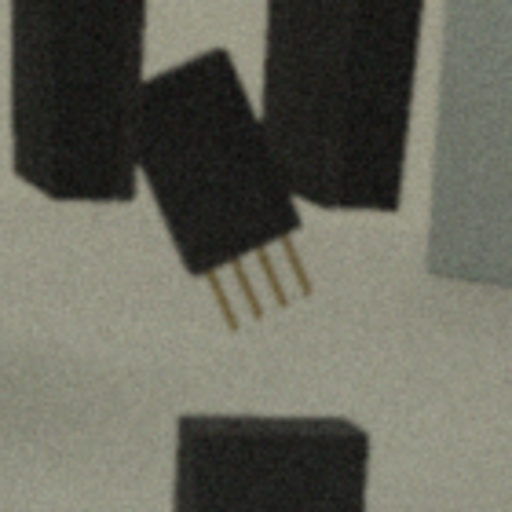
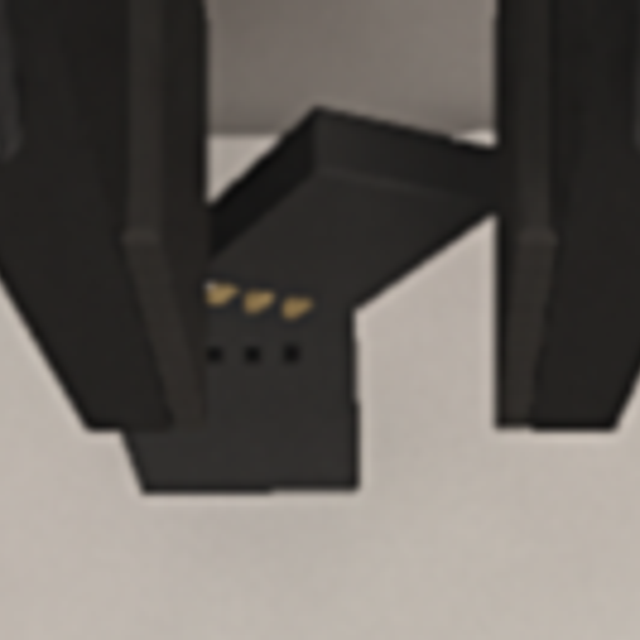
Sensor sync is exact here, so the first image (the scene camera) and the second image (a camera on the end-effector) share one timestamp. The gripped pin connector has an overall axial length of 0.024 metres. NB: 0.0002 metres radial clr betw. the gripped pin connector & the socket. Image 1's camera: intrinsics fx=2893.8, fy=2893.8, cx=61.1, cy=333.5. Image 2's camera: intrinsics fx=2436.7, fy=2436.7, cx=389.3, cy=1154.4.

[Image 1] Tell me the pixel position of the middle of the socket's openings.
[273, 424]

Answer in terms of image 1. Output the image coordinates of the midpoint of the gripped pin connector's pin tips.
[272, 312]

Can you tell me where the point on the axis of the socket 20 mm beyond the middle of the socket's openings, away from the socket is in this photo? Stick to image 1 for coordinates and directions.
[287, 210]

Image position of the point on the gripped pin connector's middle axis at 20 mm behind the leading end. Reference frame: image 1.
[186, 115]

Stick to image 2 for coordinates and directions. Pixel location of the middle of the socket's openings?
[233, 352]

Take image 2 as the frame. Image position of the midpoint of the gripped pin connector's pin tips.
[232, 300]

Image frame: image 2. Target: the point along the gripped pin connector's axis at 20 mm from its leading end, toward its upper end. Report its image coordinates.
[376, 186]

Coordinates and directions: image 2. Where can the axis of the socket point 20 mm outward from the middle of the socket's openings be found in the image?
[210, 232]

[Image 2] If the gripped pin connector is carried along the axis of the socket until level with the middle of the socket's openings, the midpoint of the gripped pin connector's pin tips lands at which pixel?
[243, 359]

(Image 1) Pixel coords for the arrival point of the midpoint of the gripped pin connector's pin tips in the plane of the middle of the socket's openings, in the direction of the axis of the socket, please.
[265, 423]

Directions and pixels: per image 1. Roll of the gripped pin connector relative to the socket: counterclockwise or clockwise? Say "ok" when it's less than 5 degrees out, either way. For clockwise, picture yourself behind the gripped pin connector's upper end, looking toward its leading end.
ok

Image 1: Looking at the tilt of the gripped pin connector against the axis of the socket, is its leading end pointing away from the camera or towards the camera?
Away

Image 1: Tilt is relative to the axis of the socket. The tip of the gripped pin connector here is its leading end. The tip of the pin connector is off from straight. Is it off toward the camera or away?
away

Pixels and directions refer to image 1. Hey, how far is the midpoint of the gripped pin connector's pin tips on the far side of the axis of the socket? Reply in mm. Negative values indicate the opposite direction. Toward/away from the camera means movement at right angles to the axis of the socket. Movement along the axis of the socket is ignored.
0.3

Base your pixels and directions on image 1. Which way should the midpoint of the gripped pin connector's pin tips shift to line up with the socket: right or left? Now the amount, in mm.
Right, 0.8 mm

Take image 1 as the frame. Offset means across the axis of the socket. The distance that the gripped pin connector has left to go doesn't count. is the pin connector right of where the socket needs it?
no

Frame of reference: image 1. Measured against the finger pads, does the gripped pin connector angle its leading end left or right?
Right

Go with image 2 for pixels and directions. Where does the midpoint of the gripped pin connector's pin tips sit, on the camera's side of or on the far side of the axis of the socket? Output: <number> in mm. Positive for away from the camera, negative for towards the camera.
-0.6
